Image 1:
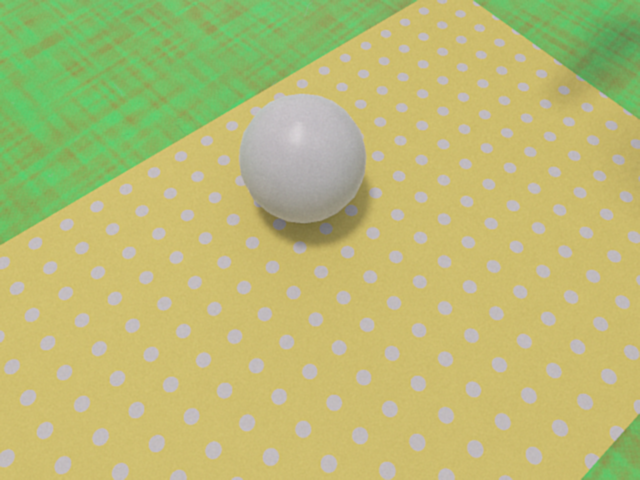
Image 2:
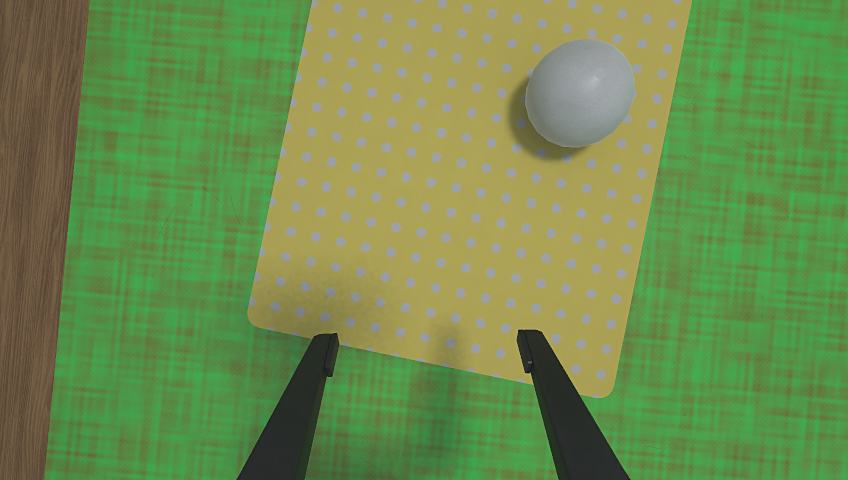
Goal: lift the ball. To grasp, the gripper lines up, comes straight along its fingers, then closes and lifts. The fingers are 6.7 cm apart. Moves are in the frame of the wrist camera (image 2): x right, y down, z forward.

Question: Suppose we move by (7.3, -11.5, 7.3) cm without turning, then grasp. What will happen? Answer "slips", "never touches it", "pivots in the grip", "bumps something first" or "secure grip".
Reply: bumps something first

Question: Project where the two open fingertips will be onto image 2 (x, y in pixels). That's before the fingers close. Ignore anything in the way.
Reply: (496, 100) and (616, 97)

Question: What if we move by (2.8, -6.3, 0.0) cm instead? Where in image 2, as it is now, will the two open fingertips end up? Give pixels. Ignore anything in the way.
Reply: (413, 169) and (592, 165)

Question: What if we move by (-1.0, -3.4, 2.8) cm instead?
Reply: (329, 246) and (479, 243)
